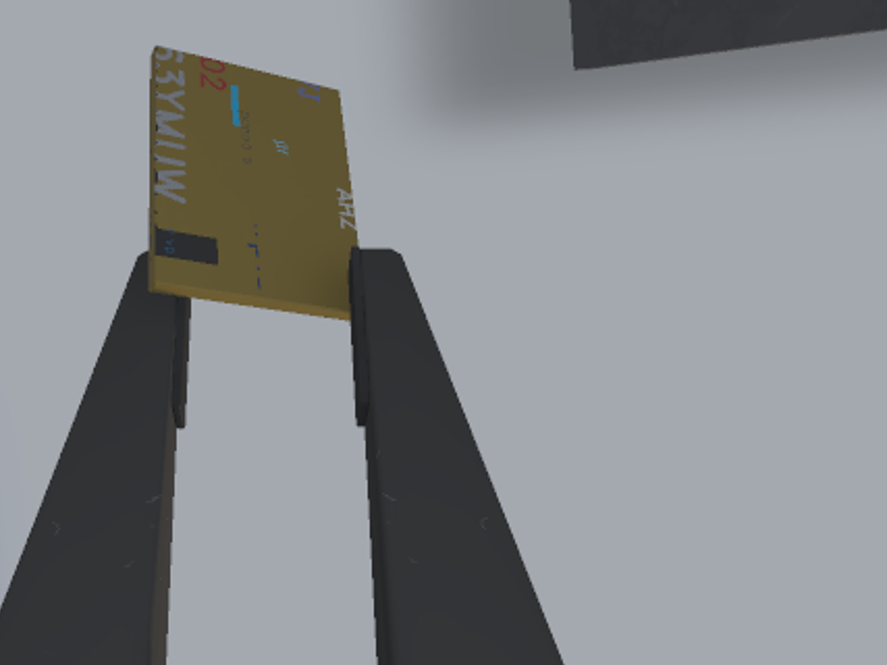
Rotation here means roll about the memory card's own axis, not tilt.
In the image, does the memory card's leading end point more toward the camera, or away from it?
Away
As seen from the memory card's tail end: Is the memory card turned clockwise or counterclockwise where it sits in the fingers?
Clockwise
